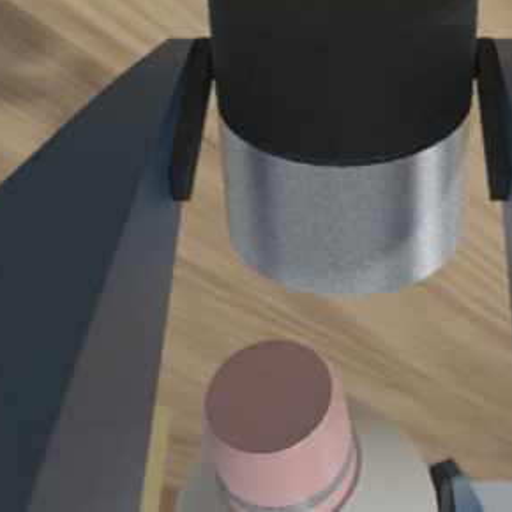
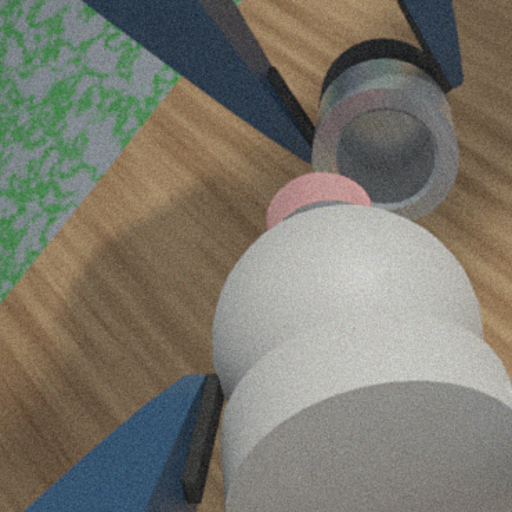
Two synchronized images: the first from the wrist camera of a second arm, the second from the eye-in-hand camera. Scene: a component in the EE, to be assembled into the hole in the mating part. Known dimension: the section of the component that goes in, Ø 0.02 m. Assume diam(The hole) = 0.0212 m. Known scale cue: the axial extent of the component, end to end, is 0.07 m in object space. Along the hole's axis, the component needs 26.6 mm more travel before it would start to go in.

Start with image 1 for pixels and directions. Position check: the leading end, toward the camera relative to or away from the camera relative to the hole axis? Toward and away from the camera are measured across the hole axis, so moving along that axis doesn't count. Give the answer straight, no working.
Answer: Toward
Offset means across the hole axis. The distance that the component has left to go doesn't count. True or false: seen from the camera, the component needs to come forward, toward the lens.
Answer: False
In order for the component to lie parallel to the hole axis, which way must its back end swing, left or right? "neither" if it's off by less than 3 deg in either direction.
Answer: Left
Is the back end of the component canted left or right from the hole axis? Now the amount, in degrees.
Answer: 7 deg right
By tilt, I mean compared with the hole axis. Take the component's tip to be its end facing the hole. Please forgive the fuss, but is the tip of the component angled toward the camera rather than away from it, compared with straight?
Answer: Yes
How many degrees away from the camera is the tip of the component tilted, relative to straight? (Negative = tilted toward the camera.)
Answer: -9°
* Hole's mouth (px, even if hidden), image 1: (347, 212)
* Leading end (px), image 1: (268, 394)
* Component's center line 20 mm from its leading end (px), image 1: (290, 468)
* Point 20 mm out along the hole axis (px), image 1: (348, 323)
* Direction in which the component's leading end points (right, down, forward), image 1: [-0.10, -0.76, -0.64]
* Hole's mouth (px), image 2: (385, 160)
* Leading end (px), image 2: (319, 214)
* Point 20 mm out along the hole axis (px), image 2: (387, 201)
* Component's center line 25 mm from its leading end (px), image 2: (337, 293)
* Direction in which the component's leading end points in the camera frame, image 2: [-0.21, -0.64, 0.74]
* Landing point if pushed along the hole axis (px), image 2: (325, 158)
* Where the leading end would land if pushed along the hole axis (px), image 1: (258, 246)
